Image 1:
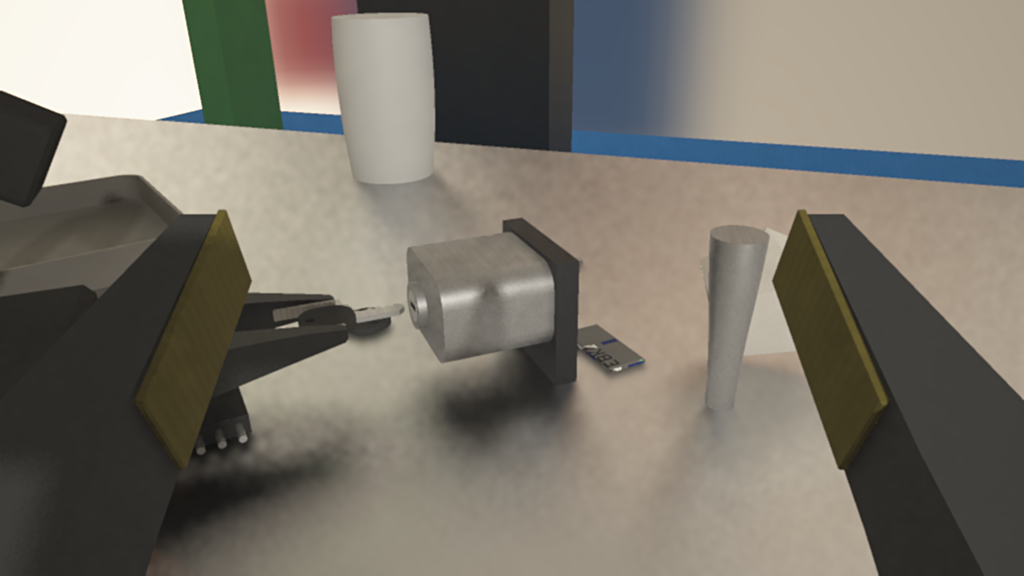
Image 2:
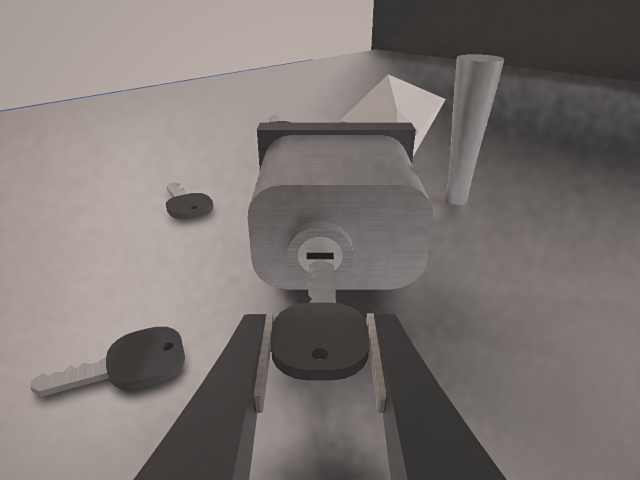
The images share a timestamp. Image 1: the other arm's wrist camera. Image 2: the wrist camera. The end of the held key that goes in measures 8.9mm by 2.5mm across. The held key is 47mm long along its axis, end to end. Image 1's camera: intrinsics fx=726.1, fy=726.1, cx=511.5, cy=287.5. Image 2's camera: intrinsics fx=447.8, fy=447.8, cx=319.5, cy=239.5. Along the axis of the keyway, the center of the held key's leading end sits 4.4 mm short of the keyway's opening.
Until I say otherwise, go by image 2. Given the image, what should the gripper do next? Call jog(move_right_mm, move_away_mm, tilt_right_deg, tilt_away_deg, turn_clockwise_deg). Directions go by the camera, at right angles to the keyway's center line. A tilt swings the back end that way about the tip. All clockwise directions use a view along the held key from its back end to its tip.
jog(0.1, 0.0, 0, 0, 0)
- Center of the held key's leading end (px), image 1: (403, 307)
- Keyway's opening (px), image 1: (412, 306)
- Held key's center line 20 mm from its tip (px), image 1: (360, 315)
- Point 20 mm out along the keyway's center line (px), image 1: (370, 313)
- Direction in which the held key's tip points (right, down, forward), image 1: [0.93, -0.16, 0.33]
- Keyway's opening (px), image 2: (320, 256)
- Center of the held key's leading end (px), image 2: (319, 263)
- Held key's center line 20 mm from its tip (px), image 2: (319, 302)
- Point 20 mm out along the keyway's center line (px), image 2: (320, 292)
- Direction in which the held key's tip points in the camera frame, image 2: [0.00, -0.51, 0.86]
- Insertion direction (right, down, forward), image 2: [0.00, -0.51, 0.86]
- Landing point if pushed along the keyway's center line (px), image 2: (319, 256)
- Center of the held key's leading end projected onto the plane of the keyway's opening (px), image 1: (412, 306)
